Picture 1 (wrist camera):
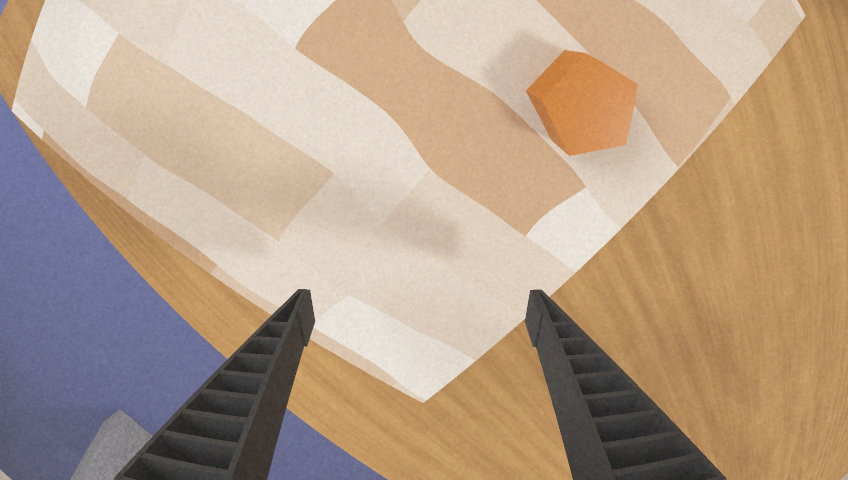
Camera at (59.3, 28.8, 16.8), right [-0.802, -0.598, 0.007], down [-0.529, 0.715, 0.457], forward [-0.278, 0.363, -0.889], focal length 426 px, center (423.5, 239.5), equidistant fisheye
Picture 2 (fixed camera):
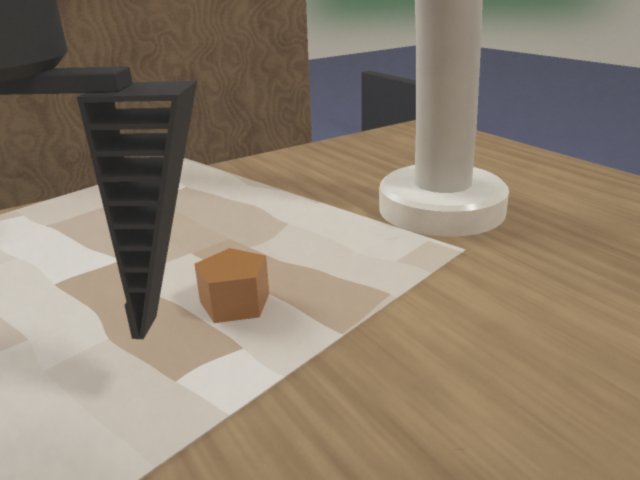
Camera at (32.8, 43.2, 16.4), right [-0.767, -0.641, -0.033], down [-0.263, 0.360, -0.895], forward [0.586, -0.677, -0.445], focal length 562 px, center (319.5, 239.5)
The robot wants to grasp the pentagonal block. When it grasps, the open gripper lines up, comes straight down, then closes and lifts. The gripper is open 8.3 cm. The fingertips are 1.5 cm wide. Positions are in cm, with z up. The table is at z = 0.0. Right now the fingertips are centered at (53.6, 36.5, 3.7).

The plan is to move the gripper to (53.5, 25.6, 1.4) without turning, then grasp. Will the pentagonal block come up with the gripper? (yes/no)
yes

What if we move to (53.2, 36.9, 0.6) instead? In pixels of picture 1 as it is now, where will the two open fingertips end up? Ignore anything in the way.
(331, 275) and (513, 275)

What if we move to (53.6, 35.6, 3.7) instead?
(324, 290) and (543, 289)

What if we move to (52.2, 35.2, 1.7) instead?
(366, 275) and (559, 274)

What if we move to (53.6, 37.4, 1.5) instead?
(314, 288) and (503, 289)

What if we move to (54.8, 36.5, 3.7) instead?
(287, 289) and (506, 291)

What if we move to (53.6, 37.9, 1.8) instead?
(307, 300) and (496, 301)
